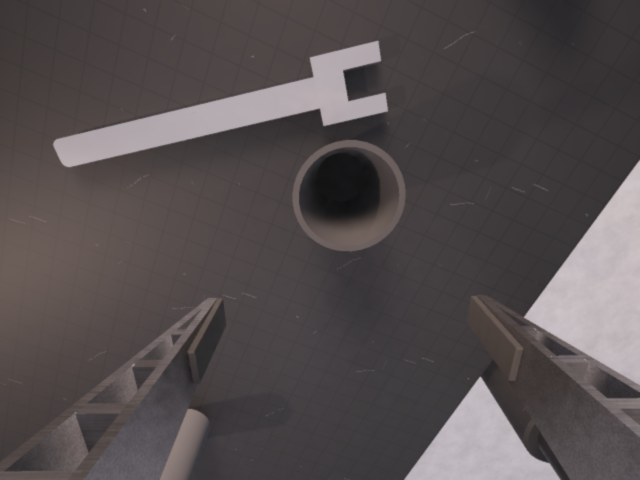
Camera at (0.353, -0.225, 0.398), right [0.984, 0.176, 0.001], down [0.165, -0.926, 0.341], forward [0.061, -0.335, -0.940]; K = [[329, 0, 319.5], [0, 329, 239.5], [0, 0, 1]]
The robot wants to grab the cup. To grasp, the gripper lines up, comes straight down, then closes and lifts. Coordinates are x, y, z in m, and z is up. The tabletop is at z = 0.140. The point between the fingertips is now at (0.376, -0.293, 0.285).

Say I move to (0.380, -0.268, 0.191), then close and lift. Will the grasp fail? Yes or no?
No
